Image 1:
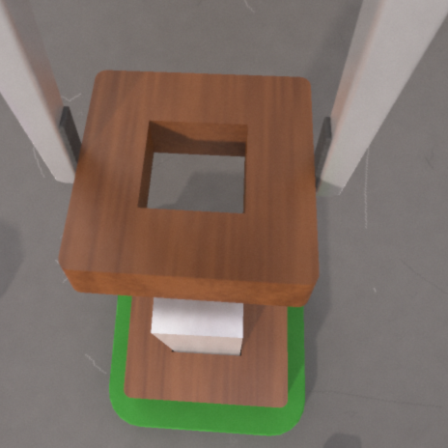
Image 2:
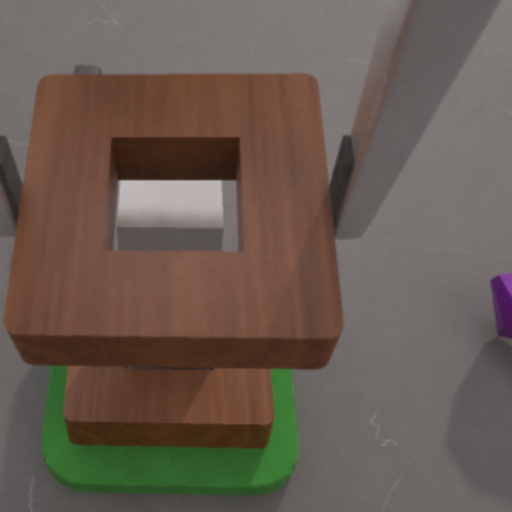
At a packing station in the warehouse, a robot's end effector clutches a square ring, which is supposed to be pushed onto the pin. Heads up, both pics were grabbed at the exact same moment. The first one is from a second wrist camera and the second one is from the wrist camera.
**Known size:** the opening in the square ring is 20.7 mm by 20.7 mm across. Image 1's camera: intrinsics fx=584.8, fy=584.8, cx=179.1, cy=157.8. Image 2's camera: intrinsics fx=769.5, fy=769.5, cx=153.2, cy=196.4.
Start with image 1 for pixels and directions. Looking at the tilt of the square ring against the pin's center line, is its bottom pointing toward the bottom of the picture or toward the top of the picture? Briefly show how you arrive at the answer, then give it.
Bottom at (195, 194)
10 mm back along its center line: (194, 171)
If it were straight, that would be at (193, 178)
The difference has a component of 7.9 px toward the top of the picture
At about 4.6 px/mm, that's 7.9 / 4.6 = 1.7 mm
Its top leans asin(1.7 / 10) = 10° that way, so its bottom points toward the bottom of the picture
Answer: Down

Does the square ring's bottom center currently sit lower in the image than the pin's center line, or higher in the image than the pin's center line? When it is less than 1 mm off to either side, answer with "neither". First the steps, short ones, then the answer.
Bottom at (195, 194), pin at (198, 289)
Gap along the axis ≈ 9.6 mm
Pushed straight on, it lands at (198, 207)
Its miss has a component of 81.3 px toward the top of the picture
Scale that way ≈ 4.32 px/mm
Offset = 81.3 / 4.32 = 18.8 mm
Answer: Higher

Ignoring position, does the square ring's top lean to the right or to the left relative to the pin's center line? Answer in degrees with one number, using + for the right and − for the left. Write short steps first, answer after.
Bottom at (195, 194)
10 mm back along its center line: (194, 171)
If it were straight, that would be at (193, 178)
The difference has a component of 1.9 px to the right
At about 4.91 px/mm, that's 1.9 / 4.91 = 0.4 mm
Its top leans asin(0.4 / 10) = 2° that way, so its bottom points to the left
Answer: +2

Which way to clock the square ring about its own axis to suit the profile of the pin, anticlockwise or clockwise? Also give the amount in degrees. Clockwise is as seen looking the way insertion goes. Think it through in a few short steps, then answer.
Across its bottom, its midline runs from (89, 189) to (305, 200)
Matched to the pin, that would run from (89, 190) to (305, 199)
So it's rolled about 1° clockwise
Answer: 1° anticlockwise
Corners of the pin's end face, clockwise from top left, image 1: (157, 243), (244, 247), (242, 337), (151, 332)
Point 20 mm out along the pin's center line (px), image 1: (193, 271)
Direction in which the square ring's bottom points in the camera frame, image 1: [0.04, 0.53, 0.85]
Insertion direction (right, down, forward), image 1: [0.08, 0.38, 0.92]
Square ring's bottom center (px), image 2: (175, 231)
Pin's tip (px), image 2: (170, 188)
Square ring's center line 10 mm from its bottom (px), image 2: (174, 200)
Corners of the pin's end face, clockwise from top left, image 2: (122, 152), (220, 152), (223, 228), (116, 227)
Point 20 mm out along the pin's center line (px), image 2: (171, 110)
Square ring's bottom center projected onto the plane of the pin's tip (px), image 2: (175, 266)

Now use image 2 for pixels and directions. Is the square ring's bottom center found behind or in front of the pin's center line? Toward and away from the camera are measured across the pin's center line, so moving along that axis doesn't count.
In front

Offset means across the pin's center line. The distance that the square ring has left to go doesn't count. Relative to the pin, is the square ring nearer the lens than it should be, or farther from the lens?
Nearer

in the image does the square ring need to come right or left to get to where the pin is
left

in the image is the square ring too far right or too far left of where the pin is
too far right
